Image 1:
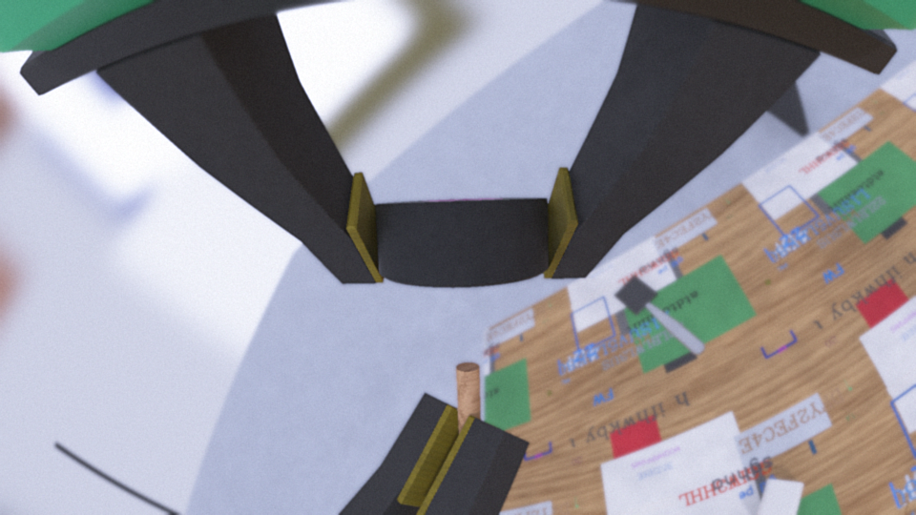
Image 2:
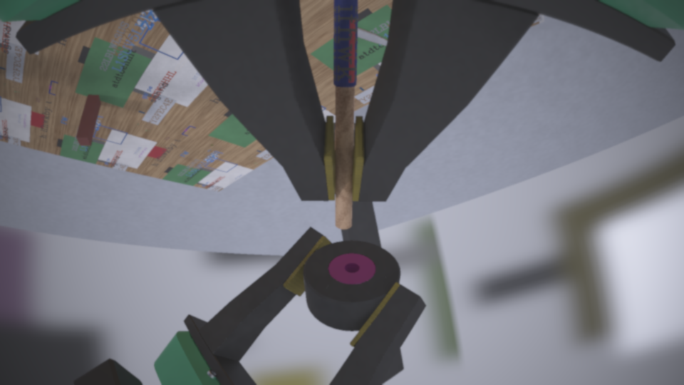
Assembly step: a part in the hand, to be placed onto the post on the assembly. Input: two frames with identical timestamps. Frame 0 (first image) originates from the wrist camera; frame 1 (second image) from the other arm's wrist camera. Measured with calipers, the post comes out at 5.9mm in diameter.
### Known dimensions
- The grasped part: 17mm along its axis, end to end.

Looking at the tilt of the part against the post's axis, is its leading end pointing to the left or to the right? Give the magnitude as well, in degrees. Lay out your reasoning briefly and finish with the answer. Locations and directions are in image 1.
Leading end at (463, 269)
10 mm back along its center line: (462, 228)
If it were straight, that would be at (462, 228)
The difference has a component of 0.2 px to the right
At about 4.25 px/mm, that's 0.2 / 4.25 = 0.0 mm
Its back end leans asin(0.0 / 10) = 0° that way
Answer: 0°

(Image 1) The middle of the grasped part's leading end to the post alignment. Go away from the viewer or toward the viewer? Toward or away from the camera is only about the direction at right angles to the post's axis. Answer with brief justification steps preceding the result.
Image 1: leading end at (463, 269), post at (467, 366)
Image 2: leading end at (352, 267), post at (343, 224)
Let g be the gap along the axis, d the offset away from image 1's camera, and s the offset to the right in image 1
s ≈ -0.1 mm
In image 1 it looks 23.0 mm out along the axis: 0.91 g + 0.42 d = 23.0
In image 2 it looks 17.6 mm out along the axis: 0.85 g - 0.37 d - 0.39 s = 17.6
Solving: g = 22.9 mm, d = 5.1 mm
Answer: toward

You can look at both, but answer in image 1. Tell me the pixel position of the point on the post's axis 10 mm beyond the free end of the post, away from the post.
(466, 328)

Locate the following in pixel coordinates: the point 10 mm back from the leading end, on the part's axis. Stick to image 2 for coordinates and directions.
(351, 285)

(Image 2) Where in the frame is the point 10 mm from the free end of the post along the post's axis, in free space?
(343, 247)

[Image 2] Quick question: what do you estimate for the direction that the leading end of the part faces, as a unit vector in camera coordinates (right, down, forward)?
[0.00, -0.89, -0.46]

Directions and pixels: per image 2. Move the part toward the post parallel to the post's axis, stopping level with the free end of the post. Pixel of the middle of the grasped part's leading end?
(353, 219)

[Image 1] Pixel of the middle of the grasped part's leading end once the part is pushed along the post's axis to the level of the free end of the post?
(467, 358)
